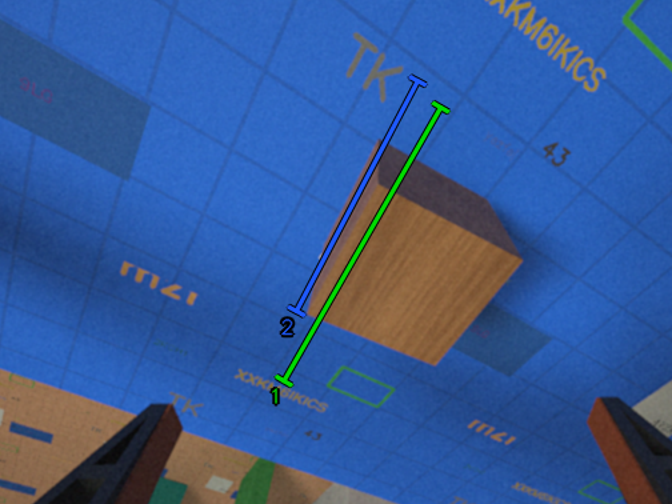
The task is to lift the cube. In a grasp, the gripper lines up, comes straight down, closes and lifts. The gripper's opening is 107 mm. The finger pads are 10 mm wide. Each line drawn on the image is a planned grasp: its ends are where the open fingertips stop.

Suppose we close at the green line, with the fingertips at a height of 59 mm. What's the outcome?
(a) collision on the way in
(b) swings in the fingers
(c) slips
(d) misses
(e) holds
d
